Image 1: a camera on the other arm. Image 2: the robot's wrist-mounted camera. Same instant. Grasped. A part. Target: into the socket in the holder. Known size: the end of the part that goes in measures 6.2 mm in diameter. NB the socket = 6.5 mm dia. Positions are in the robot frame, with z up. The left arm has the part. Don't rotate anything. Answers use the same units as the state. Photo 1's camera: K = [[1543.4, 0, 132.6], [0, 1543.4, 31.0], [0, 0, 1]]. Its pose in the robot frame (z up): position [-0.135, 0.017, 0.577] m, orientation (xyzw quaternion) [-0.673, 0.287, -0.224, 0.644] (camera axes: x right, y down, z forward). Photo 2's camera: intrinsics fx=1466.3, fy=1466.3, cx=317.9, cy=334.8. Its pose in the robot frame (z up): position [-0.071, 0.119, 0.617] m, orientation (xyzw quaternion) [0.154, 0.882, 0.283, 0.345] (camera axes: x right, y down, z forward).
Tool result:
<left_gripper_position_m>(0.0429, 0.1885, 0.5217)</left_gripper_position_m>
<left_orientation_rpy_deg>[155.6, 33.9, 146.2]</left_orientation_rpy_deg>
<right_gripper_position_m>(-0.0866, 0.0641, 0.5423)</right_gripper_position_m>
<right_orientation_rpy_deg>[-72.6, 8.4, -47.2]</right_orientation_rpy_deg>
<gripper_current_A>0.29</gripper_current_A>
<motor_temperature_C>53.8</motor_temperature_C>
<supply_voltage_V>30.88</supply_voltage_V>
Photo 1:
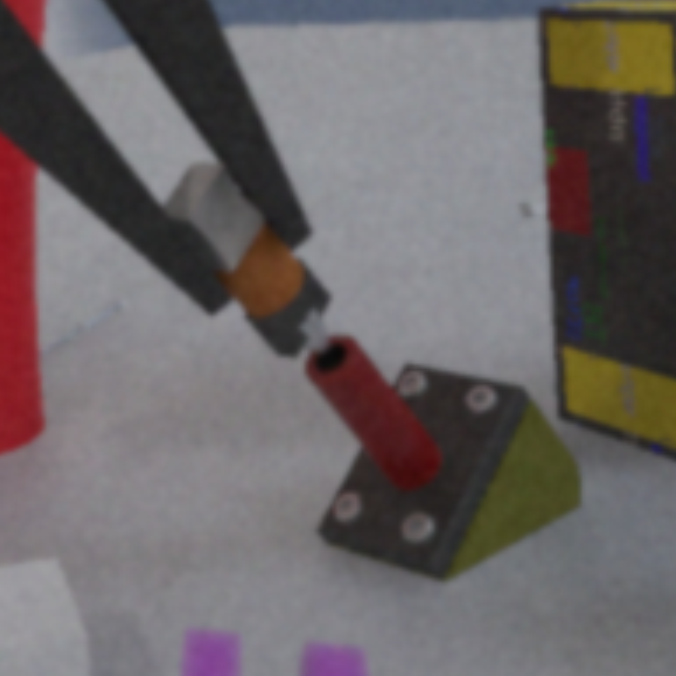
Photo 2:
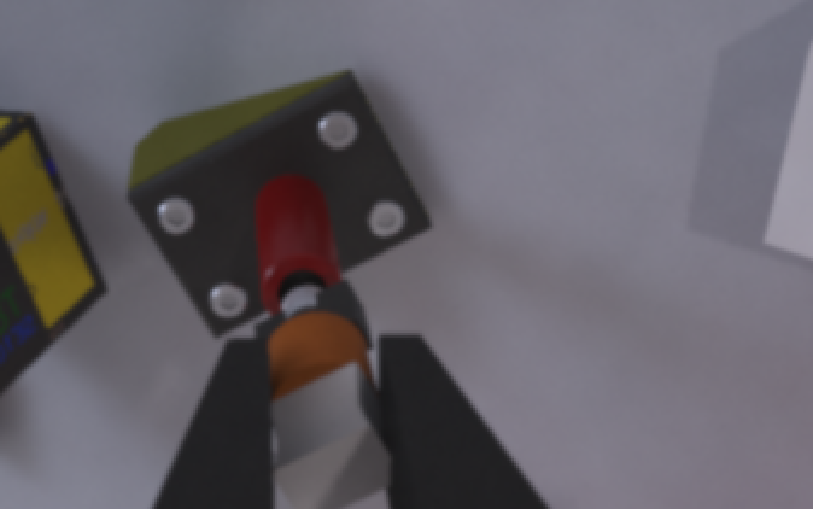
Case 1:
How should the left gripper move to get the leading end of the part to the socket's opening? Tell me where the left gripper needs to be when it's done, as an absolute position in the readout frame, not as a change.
(0.0467, 0.1898, 0.5183)

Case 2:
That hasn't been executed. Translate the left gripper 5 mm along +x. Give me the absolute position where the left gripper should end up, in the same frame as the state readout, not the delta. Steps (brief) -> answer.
Now at (0.0429, 0.1885, 0.5217)
Move by (0.0050, 0.0000, 0.0000)
x: 0.0429 + 0.0050 = 0.0479
y: 0.1885 + 0.0000 = 0.1885
z: 0.5217 + 0.0000 = 0.5217
So: (0.0479, 0.1885, 0.5217)
